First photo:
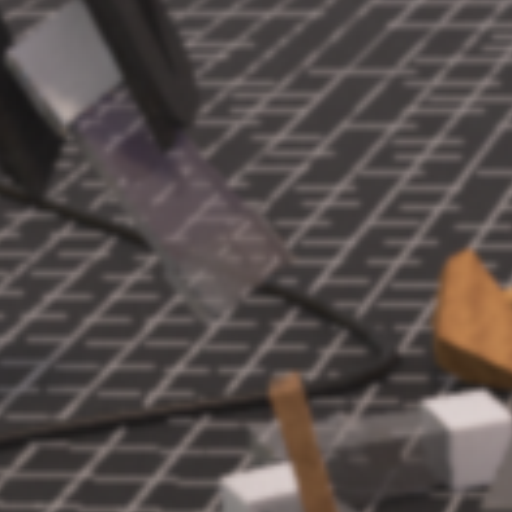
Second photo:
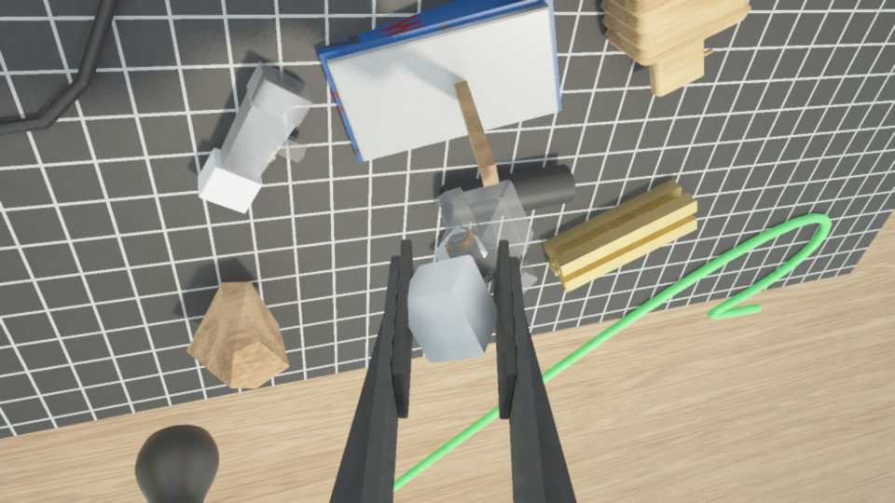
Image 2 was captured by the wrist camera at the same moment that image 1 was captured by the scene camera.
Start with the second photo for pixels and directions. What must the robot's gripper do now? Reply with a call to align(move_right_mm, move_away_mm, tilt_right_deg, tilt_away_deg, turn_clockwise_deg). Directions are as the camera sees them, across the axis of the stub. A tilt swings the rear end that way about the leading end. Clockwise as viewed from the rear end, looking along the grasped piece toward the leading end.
align(1.2, -0.7, 22, 17, 15)
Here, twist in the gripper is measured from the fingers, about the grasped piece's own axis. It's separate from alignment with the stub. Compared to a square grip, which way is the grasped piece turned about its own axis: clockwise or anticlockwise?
Anticlockwise
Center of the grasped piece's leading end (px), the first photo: (249, 291)
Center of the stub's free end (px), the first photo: (284, 383)
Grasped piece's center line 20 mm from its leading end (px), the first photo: (166, 187)
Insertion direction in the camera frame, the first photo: [0.25, 0.92, 0.32]
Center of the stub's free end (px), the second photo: (489, 176)
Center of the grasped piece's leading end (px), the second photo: (497, 213)
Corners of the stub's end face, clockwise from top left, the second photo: (480, 168), (495, 164), (499, 183), (484, 187)
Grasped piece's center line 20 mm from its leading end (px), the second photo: (478, 252)
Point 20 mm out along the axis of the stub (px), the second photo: (503, 219)
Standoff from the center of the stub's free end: 16.1 mm
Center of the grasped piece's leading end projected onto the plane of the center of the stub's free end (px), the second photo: (486, 179)
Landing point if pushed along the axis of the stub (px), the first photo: (277, 387)
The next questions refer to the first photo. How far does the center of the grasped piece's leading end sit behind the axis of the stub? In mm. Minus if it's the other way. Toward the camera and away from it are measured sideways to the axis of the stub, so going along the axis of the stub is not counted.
-0.8
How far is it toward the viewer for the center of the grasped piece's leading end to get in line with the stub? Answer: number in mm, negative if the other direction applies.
-0.8
